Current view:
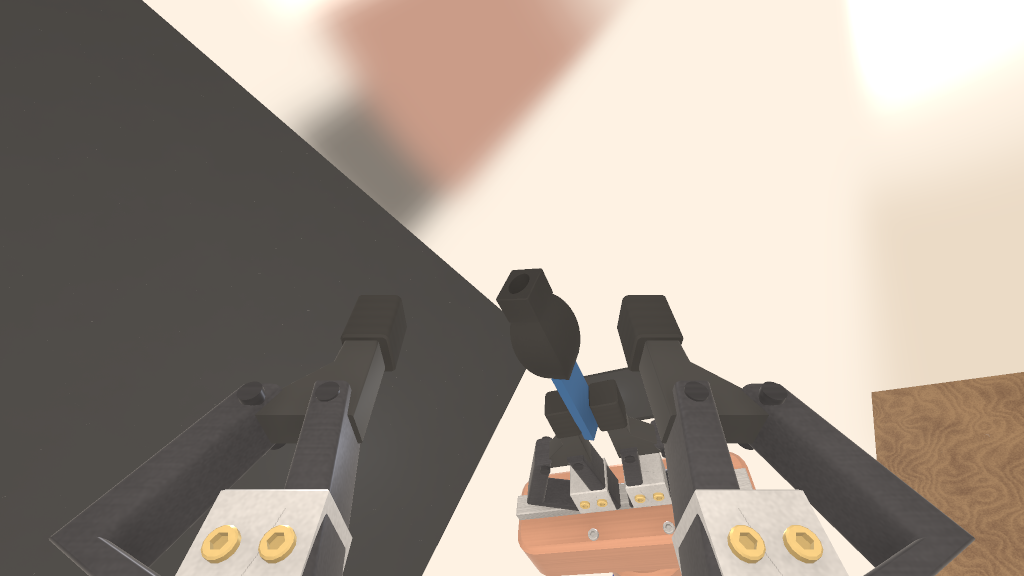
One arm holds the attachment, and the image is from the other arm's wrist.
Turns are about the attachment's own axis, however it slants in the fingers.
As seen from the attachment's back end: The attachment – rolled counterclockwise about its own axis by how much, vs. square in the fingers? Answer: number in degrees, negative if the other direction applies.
19
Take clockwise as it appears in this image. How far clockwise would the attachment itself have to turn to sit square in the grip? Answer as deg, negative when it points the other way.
-19
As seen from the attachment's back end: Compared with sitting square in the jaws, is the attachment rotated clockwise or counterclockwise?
counterclockwise
